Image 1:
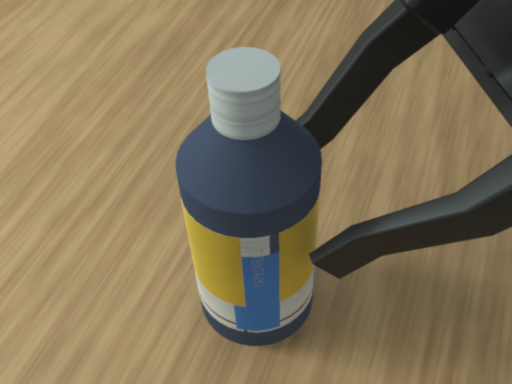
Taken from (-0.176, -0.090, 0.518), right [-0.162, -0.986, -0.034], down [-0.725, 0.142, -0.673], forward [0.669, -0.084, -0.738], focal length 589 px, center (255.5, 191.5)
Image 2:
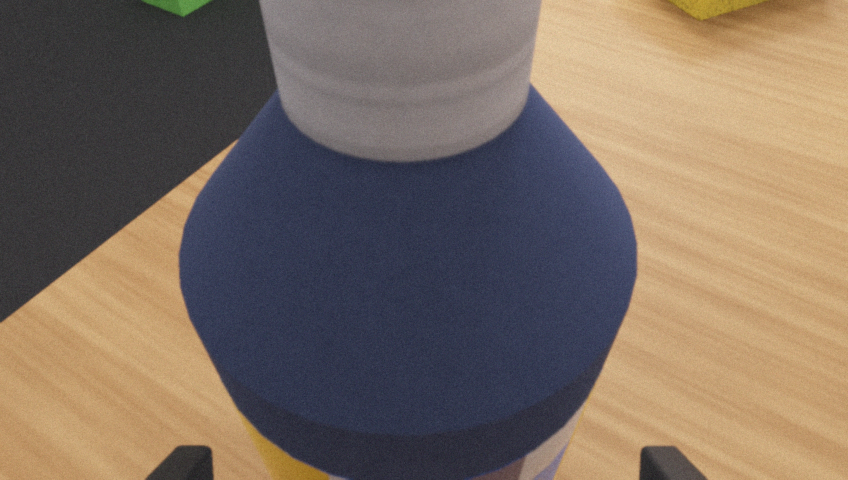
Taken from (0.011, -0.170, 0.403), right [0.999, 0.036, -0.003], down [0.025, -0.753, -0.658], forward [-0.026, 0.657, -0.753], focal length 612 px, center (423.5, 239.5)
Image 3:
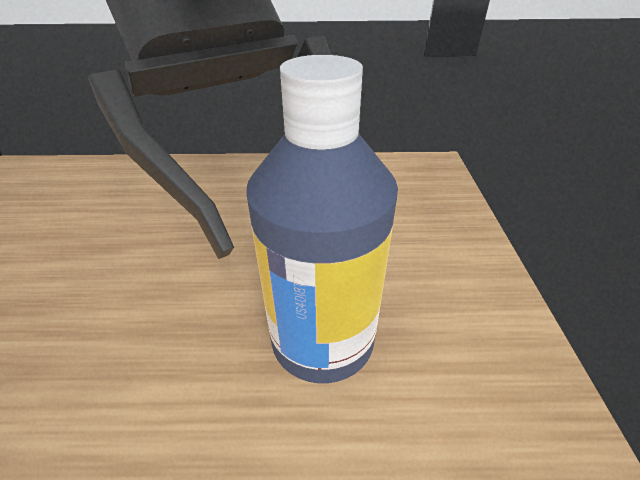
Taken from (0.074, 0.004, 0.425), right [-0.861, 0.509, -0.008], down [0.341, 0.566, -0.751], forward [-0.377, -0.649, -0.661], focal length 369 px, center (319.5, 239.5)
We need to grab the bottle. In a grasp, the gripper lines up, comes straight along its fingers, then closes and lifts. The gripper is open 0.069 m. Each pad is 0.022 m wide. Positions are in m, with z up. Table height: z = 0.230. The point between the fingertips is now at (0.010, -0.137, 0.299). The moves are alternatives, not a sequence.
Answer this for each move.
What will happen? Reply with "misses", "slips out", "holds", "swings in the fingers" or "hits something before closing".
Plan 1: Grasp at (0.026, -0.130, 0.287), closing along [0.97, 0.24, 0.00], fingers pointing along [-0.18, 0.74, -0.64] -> hits something before closing
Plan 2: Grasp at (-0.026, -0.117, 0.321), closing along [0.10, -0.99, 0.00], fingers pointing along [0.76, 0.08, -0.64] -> slips out
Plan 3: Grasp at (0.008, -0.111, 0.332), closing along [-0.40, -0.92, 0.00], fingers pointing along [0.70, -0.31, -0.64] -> holds
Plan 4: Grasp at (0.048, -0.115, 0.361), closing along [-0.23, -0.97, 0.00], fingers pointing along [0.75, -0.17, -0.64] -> holds
